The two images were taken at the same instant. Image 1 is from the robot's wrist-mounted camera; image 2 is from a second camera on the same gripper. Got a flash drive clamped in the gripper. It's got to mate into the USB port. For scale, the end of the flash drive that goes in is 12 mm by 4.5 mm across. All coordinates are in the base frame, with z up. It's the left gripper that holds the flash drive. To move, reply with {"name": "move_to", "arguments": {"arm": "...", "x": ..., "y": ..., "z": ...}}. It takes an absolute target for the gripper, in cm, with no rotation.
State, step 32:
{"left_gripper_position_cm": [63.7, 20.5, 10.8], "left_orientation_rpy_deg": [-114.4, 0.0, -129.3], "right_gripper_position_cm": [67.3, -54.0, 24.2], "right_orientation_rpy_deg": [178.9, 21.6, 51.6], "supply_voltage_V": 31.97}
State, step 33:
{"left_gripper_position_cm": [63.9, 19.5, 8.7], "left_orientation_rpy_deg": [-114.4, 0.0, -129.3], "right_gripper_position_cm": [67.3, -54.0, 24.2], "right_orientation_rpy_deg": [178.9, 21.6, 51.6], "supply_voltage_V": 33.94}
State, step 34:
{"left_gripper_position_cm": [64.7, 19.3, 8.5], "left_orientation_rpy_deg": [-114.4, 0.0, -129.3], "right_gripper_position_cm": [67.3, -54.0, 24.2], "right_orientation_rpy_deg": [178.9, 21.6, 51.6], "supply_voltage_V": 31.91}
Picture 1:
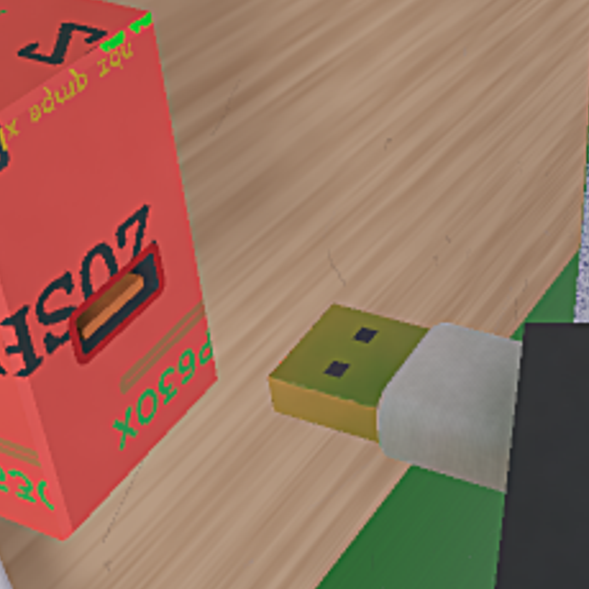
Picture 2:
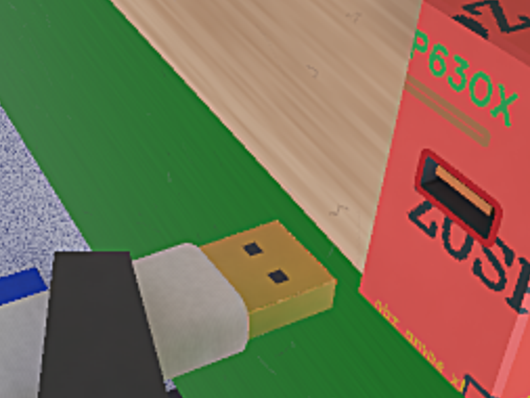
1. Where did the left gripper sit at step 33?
[63.9, 19.5, 8.7]
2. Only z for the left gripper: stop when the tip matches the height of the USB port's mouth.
{"name": "move_to", "arguments": {"arm": "left", "x": 64.7, "y": 19.3, "z": 6.2}}
